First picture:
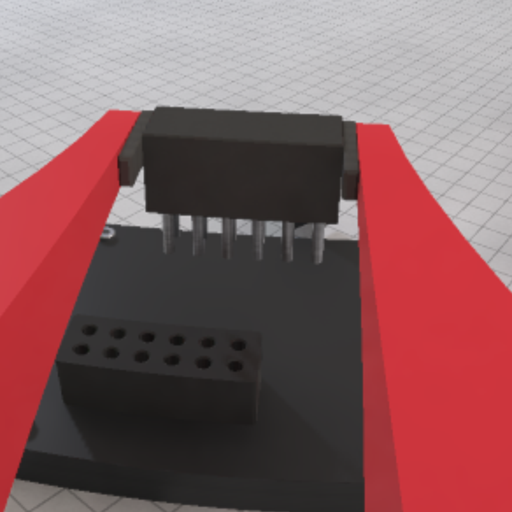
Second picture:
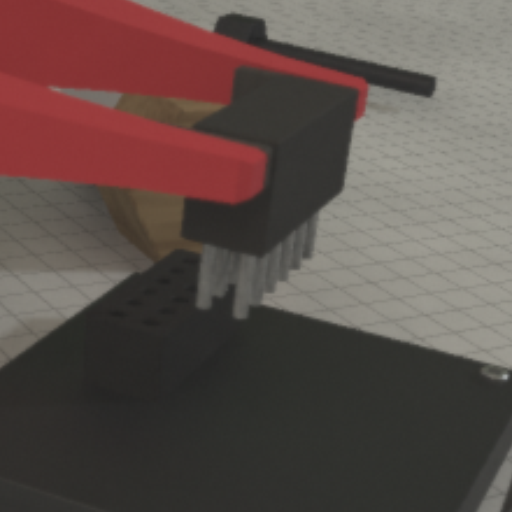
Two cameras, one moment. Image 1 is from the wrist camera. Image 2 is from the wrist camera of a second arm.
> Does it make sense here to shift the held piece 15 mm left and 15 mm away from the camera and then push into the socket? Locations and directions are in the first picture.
Not yet. That move goes the wrong way. Shift the held piece 15 mm left and 15 mm toward the camera. Then slide it straight in.
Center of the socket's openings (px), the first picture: (159, 347)
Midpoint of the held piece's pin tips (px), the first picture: (243, 248)
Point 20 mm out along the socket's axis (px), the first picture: (153, 250)
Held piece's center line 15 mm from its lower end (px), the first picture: (244, 174)
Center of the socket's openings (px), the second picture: (171, 289)
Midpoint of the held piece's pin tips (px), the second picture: (256, 280)
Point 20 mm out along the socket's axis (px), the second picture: (185, 159)
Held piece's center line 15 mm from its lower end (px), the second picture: (271, 173)
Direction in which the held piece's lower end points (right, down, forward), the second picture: [-0.09, 0.87, 0.48]
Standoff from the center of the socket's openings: 10 mm
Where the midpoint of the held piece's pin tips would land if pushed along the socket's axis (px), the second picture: (247, 346)
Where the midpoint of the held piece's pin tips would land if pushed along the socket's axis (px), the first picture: (243, 291)
